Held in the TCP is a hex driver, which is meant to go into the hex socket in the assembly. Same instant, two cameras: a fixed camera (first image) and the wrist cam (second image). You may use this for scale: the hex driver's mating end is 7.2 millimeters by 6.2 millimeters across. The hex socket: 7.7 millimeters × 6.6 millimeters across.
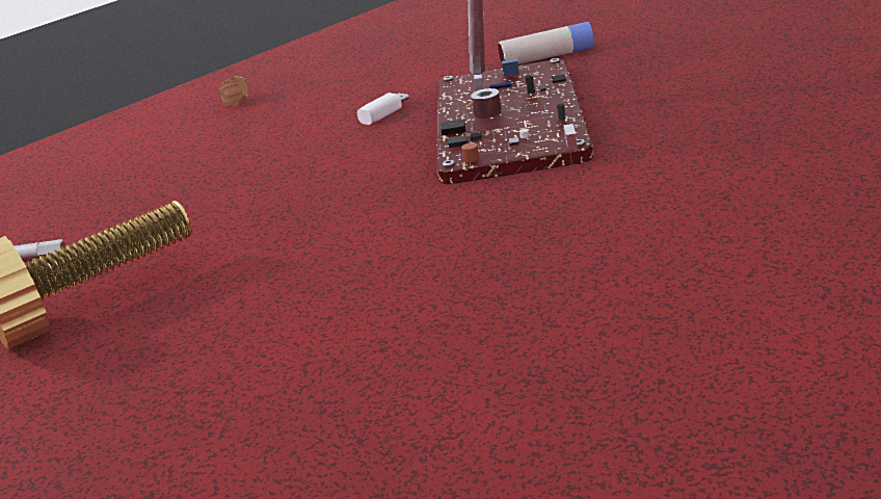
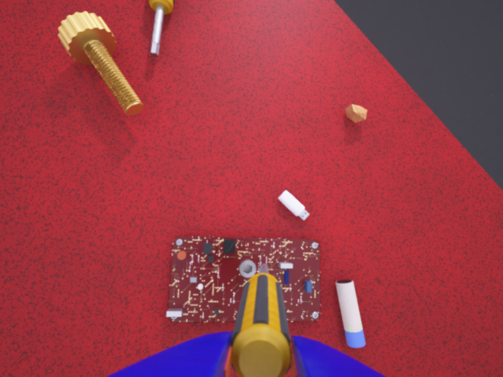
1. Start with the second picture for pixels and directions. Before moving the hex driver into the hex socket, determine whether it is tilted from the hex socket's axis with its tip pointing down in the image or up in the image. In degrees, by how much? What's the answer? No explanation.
up, 7 degrees

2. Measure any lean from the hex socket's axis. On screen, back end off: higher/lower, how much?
Lower, 7°

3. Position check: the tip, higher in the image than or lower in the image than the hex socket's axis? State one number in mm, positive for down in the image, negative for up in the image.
-1.7

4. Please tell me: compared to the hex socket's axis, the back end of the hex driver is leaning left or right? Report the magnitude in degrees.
left, 10 degrees

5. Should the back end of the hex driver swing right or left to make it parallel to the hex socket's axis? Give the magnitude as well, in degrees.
right, 10 degrees
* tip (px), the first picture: (477, 72)
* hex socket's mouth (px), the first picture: (484, 93)
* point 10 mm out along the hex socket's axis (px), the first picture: (481, 73)
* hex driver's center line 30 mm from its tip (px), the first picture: (476, 12)
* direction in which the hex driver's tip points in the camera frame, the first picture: [0.04, 0.80, 0.60]
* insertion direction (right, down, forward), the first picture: [0.17, 0.87, 0.46]
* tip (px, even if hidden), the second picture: (263, 267)
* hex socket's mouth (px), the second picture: (247, 268)
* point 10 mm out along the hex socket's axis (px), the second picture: (249, 270)
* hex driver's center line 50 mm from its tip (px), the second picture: (262, 290)
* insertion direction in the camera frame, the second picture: [-0.11, 0.15, 0.98]
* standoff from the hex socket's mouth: 7.2 mm
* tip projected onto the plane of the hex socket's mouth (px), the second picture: (262, 266)
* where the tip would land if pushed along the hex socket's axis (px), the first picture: (479, 86)

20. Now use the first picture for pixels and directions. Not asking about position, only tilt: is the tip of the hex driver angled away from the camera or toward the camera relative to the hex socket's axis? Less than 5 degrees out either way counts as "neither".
away

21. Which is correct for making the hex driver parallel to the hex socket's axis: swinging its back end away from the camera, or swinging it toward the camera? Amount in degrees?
away, 10 degrees
